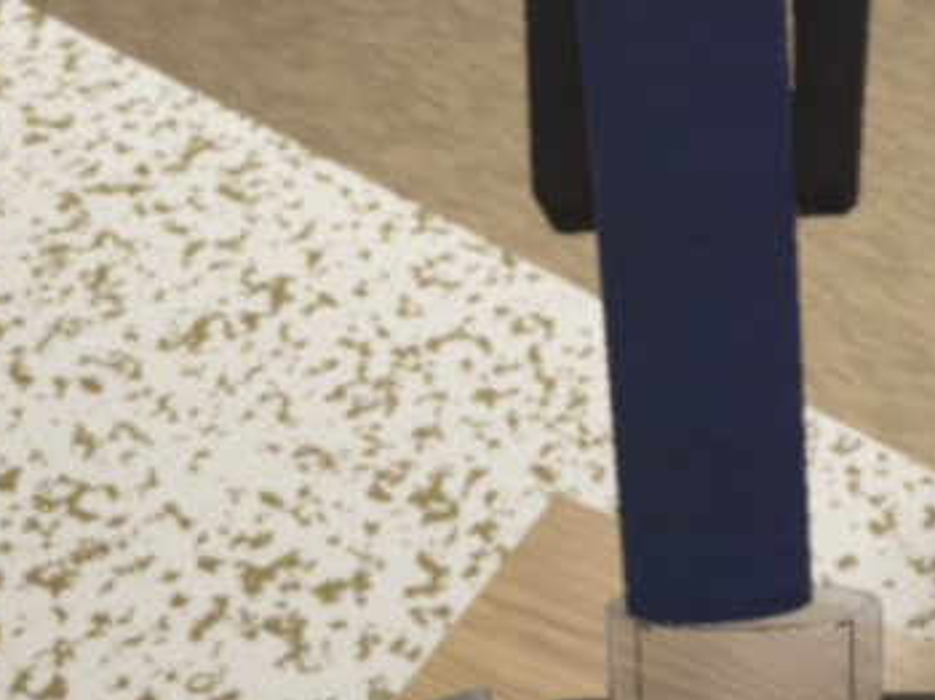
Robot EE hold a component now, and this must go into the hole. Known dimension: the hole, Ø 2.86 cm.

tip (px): (719, 603)
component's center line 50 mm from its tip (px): (693, 175)
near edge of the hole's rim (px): (745, 624)
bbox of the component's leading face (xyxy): [625, 584, 813, 625]
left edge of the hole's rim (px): (634, 605)
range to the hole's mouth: 17.1 cm
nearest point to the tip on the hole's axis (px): (743, 589)
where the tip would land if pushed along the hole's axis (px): (719, 617)
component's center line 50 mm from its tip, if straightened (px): (708, 176)

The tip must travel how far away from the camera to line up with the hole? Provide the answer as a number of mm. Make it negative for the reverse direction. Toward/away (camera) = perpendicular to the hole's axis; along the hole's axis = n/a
9

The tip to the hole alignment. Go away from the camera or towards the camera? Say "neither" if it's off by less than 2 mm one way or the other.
away

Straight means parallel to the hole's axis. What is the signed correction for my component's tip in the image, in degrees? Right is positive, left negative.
-2.0°

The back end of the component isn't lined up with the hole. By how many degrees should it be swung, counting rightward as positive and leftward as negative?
+2.0°

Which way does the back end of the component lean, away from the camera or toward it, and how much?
Toward the camera, 1.7 degrees.

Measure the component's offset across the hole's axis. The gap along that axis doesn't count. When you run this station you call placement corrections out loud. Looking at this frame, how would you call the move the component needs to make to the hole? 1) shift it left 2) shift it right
2

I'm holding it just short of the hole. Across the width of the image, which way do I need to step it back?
To the right.
